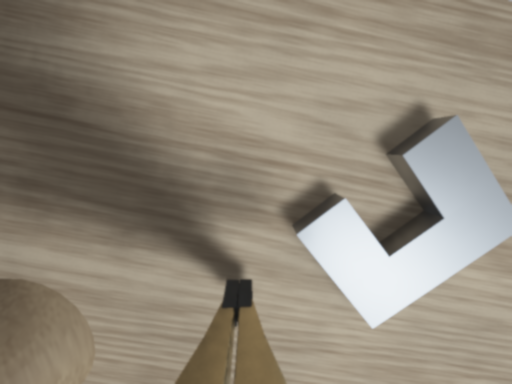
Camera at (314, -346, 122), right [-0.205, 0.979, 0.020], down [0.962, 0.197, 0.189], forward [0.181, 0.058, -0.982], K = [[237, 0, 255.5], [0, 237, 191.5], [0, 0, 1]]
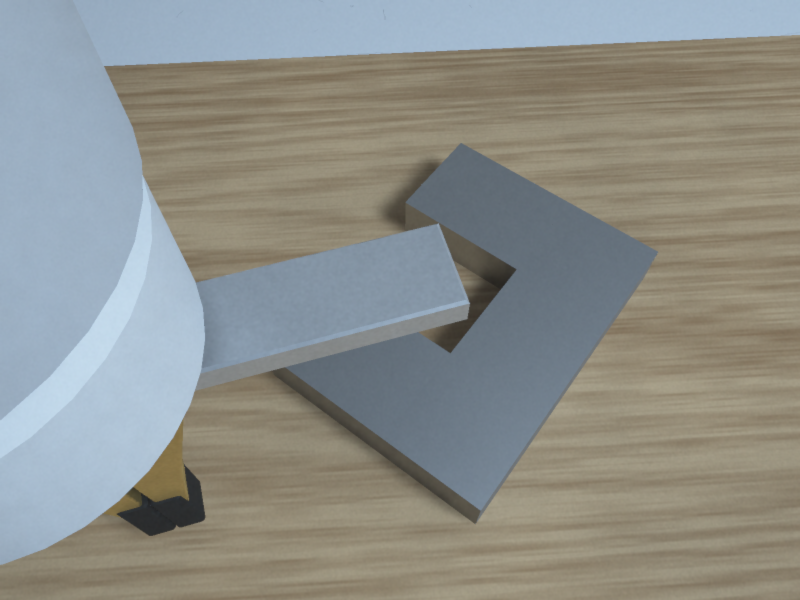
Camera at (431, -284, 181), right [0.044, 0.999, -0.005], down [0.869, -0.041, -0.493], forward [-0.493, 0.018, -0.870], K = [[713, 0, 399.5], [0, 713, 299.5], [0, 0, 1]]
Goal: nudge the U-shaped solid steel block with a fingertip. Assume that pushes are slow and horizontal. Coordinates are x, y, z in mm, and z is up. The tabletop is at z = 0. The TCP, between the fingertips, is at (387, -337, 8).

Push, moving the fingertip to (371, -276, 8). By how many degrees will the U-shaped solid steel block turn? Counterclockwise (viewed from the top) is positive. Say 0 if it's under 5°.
11

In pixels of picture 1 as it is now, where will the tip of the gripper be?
(357, 281)

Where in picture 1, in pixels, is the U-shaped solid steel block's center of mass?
(405, 231)

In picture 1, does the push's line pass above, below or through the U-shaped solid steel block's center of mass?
Below it

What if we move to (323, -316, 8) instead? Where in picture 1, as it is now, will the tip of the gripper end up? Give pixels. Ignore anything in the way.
(306, 177)
